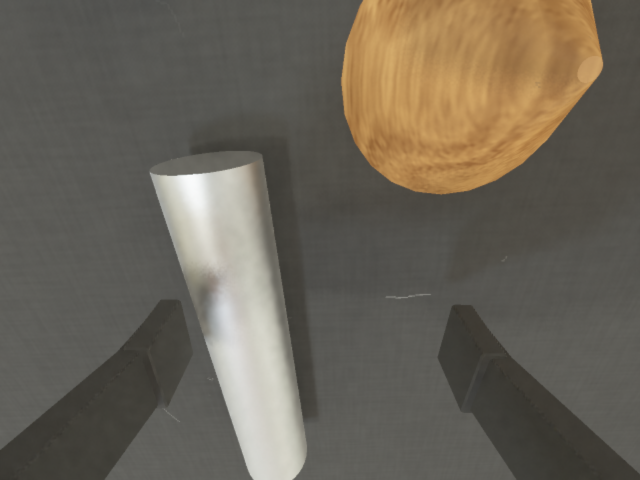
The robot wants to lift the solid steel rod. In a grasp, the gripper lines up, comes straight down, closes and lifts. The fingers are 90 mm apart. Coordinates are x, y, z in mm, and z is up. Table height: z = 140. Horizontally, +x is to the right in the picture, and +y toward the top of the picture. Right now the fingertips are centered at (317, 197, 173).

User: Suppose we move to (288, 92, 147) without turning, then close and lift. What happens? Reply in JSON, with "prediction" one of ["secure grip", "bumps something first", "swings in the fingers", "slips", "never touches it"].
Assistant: {"prediction": "swings in the fingers"}

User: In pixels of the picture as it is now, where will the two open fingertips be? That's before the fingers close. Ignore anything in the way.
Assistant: (192, 429) and (344, 432)

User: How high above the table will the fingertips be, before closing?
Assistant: 7 mm

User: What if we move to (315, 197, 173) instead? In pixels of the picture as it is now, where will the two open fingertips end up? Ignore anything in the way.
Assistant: (181, 328) and (437, 332)
